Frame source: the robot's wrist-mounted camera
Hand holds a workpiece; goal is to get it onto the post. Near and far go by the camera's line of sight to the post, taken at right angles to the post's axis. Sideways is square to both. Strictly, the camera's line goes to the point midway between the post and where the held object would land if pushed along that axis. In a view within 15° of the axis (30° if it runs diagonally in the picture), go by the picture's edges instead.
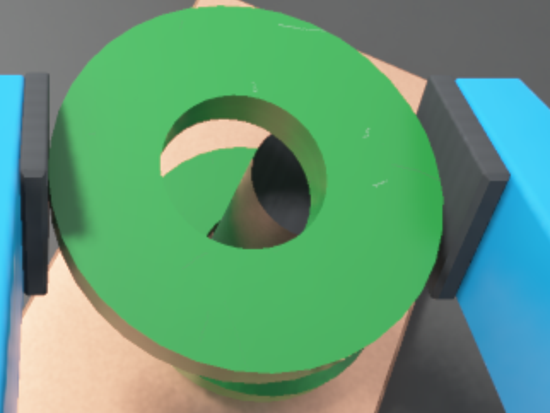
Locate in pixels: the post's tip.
[313, 179]
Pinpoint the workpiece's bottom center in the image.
[232, 189]
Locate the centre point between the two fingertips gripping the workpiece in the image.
[227, 135]
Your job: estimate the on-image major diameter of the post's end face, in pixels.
131
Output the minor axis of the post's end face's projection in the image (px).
110
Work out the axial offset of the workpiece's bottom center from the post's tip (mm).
10
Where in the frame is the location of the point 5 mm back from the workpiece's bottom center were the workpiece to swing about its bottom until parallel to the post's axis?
[241, 171]
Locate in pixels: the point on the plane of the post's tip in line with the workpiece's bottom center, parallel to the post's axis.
[216, 220]
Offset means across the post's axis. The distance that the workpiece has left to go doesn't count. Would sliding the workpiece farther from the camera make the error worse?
No
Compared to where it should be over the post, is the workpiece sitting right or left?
left
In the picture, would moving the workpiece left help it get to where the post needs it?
No
